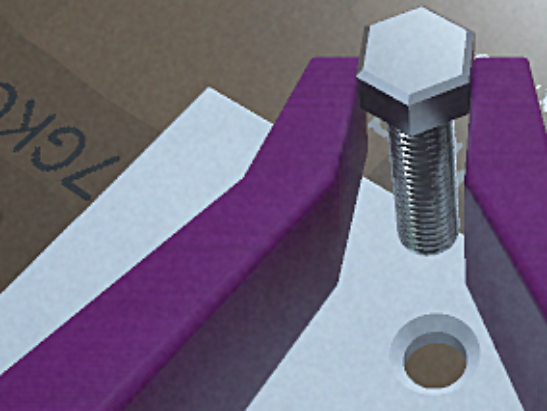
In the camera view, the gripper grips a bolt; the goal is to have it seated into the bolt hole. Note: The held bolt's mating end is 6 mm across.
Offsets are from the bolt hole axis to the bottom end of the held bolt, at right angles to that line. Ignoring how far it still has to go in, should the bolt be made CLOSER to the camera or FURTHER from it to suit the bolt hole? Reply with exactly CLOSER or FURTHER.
CLOSER
